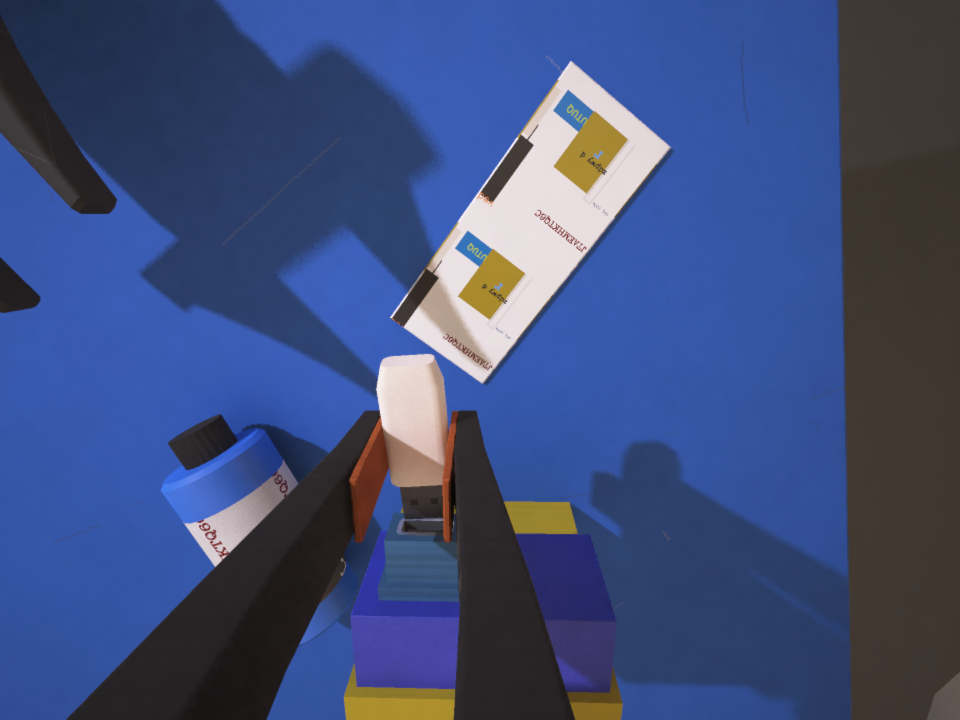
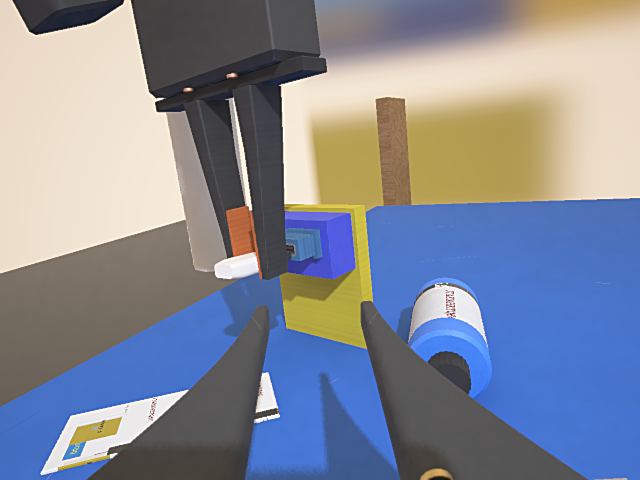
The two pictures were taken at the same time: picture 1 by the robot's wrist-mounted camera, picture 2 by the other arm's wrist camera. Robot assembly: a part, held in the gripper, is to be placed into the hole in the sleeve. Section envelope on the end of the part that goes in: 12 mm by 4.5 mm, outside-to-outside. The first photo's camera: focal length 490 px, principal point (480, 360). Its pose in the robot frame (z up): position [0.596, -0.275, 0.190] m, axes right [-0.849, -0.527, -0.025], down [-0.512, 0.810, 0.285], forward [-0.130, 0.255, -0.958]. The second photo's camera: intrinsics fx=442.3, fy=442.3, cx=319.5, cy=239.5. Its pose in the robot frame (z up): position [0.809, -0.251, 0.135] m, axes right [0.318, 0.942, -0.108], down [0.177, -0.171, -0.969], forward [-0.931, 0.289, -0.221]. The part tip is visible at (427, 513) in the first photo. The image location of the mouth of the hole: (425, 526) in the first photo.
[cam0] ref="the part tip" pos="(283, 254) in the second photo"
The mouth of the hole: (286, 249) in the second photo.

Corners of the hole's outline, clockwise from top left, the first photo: (404, 520), (449, 521), (448, 532), (400, 532)
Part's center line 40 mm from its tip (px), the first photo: (410, 380)
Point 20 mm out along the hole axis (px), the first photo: (423, 459)
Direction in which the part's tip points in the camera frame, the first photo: [0.07, 0.93, 0.37]
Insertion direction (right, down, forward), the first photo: [0.00, 0.96, 0.29]
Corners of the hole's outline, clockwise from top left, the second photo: (277, 244), (293, 245), (294, 254), (278, 252)
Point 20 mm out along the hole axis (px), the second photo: (260, 258)
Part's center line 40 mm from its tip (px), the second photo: (231, 269)
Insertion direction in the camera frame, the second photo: [0.63, -0.24, 0.74]
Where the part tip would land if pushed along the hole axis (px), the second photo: (286, 253)
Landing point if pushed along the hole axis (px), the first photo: (427, 521)
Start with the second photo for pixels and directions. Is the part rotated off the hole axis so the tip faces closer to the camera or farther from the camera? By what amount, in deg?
Farther, 5°
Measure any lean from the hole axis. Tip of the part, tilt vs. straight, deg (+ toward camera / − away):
-5°
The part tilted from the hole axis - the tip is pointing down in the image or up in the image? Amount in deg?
Down, 4°
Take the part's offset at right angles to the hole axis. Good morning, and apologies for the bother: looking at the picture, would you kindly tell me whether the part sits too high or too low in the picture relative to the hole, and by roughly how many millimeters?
Too low, by 2.3 mm
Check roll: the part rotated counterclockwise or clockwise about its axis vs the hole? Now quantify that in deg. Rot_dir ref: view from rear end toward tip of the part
Counterclockwise, 1°
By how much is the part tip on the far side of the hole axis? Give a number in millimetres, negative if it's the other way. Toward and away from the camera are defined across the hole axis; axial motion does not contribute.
1.0
